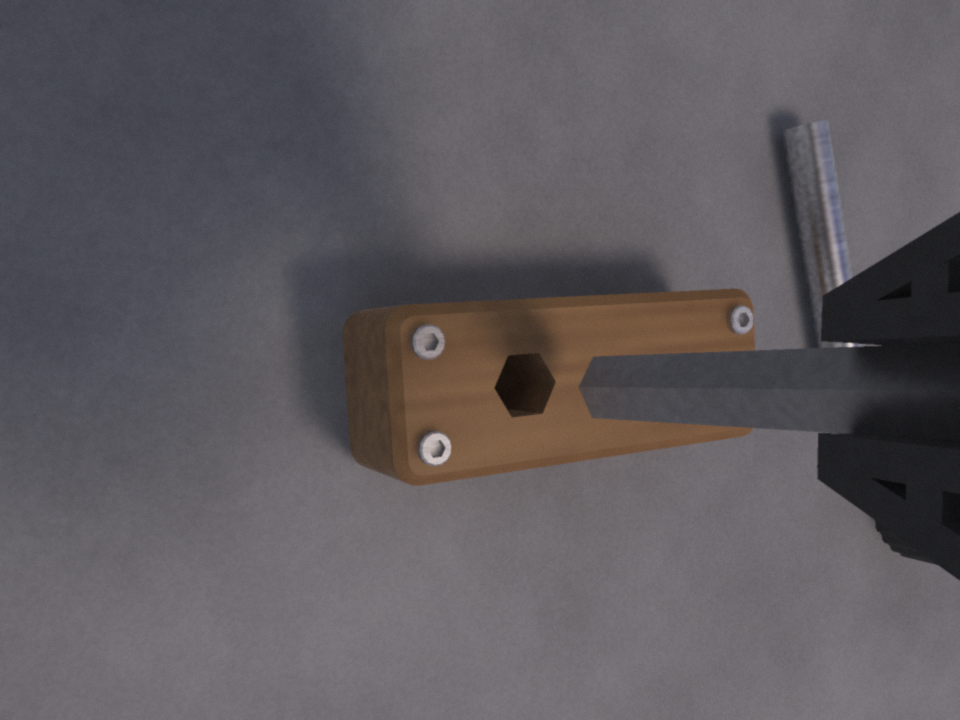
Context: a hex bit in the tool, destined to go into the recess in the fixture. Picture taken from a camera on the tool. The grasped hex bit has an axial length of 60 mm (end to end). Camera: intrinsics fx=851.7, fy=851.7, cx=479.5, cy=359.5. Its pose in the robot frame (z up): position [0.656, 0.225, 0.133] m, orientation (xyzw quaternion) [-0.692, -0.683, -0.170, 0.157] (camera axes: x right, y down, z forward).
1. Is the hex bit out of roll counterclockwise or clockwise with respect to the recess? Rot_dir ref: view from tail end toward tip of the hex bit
Clockwise
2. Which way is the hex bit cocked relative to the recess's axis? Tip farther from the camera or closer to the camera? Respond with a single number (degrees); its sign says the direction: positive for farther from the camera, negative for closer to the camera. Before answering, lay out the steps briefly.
Tip at (603, 387)
30 mm back along its center line: (775, 389)
If it were straight, that would be at (762, 399)
The difference has a component of 13.4 px farther from the camera
At about 6.7 px/mm, that's 13.4 / 6.7 = 2.0 mm
Its tail end leans asin(2.0 / 30) = 4° that way, so its tip points closer to the camera
So: -4
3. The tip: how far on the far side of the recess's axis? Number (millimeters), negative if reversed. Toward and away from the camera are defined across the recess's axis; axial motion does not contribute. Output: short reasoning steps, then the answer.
Tip at (603, 387), recess at (525, 384)
Gap along the axis ≈ 12.3 mm
Pushed straight in, it lands at (557, 384)
Its miss has a component of 31.9 px farther from the camera
Scale that way ≈ 5.63 px/mm
Offset = 31.9 / 5.63 = 5.7 mm
So: +5.7
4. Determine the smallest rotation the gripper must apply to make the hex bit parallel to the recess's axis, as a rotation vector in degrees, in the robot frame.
[4, 2, 0]
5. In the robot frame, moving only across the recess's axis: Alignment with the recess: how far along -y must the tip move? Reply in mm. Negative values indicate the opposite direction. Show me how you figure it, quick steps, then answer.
Move down in the image ≈ 0.5 mm, along [1.00, -0.10, 0.00]
Move farther from the camera ≈ -5.7 mm, along [0.10, 1.00, 0.00]
y: 0.5 × -0.1 + -5.7 × 1.0 = -5.8 mm
So: +5.8
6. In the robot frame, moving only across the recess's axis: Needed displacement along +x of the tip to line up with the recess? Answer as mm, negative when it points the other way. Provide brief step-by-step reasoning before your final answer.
Move down in the image ≈ 0.5 mm, along [1.00, -0.10, 0.00]
Move farther from the camera ≈ -5.7 mm, along [0.10, 1.00, 0.00]
x: 0.5 × 1.0 + -5.7 × 0.1 = -0.1 mm
So: -0.1
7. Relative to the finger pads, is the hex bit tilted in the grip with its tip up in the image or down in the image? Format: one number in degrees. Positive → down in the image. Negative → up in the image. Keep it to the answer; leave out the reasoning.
+1
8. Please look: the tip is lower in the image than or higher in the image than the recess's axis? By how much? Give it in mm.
0.5 mm higher
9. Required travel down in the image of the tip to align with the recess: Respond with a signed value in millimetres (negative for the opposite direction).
+0.5
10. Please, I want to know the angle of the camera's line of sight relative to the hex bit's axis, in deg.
39
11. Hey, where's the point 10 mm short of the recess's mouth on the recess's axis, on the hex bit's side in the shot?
(561, 387)
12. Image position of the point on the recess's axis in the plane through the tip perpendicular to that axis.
(569, 388)
